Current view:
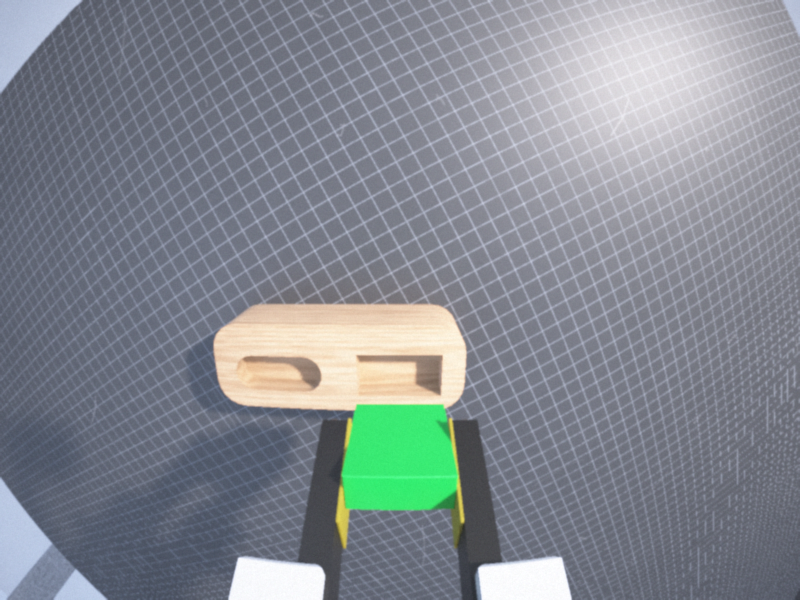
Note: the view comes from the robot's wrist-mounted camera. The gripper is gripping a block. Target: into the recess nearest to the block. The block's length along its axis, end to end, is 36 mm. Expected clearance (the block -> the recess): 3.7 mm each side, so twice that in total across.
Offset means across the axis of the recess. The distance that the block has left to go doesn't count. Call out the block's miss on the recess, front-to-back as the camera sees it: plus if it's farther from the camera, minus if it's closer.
-2.7 mm

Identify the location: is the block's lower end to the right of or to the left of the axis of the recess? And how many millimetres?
0.2 mm right

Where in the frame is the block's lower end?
(400, 418)

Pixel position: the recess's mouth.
(399, 376)

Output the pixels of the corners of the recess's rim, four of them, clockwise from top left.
(355, 354), (442, 354), (441, 396), (357, 396)

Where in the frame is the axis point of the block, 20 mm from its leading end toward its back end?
(400, 456)

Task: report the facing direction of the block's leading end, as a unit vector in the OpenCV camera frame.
[0.00, -0.24, 0.97]

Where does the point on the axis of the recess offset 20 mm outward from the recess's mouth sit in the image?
(399, 399)

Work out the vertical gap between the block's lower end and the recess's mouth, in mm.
37.6

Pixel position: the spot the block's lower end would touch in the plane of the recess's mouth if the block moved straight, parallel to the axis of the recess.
(400, 370)

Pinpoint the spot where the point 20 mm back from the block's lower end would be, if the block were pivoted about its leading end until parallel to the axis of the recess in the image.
(400, 456)
